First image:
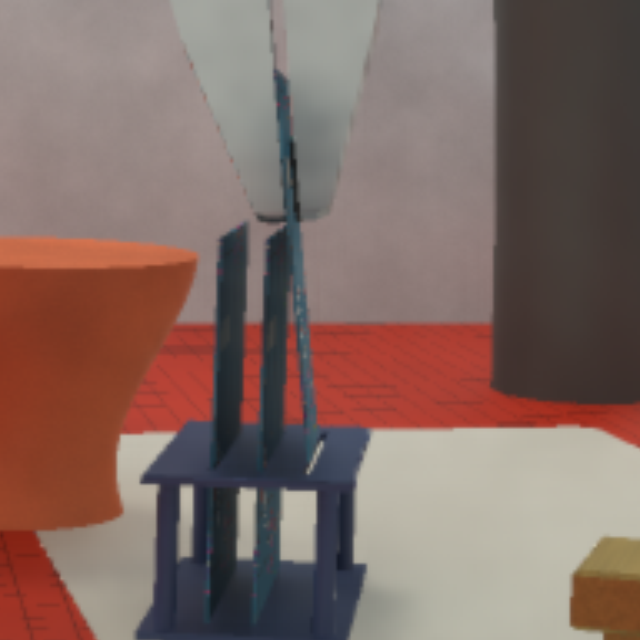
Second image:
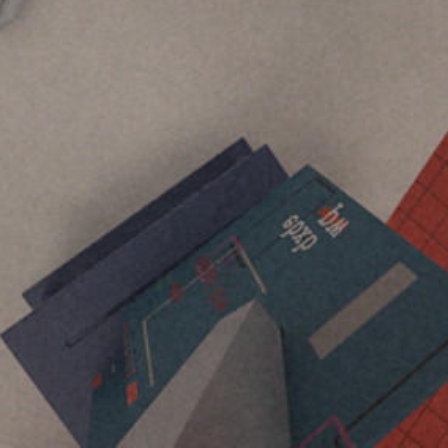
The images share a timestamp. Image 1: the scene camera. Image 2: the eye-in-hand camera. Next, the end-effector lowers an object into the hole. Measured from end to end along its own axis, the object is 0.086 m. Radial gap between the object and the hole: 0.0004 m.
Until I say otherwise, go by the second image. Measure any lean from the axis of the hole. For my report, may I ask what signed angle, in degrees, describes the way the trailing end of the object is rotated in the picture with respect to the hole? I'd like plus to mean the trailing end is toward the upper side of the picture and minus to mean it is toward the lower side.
-8°

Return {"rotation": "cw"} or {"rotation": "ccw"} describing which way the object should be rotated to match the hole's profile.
{"rotation": "cw"}

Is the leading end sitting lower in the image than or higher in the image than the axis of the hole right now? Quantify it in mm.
8.2 mm higher

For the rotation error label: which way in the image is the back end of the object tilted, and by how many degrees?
Right, 2°

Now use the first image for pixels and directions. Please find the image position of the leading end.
(313, 448)

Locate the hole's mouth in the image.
(316, 451)

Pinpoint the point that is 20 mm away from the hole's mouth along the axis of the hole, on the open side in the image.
(319, 366)

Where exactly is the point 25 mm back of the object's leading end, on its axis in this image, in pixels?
(303, 339)

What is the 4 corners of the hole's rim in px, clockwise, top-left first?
(321, 432), (328, 432), (309, 473), (302, 472)

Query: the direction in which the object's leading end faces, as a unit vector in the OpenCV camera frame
[0.09, 0.99, -0.07]

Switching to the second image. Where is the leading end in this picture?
(218, 236)

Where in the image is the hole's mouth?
(168, 271)

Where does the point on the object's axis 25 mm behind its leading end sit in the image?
(238, 276)

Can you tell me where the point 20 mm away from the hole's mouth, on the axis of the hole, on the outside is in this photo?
(174, 294)

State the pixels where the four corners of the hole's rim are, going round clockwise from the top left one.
(67, 341), (258, 200), (262, 206), (71, 346)

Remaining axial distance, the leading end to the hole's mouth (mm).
3.2 mm

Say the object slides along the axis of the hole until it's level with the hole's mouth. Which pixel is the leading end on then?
(216, 234)

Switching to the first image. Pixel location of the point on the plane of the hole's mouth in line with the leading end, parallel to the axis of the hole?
(312, 462)
